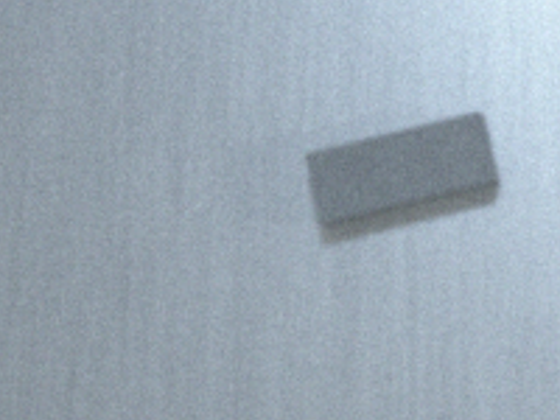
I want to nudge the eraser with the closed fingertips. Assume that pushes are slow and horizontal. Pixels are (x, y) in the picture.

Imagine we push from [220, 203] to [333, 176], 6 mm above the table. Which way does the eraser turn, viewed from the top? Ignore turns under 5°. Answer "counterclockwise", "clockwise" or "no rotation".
no rotation
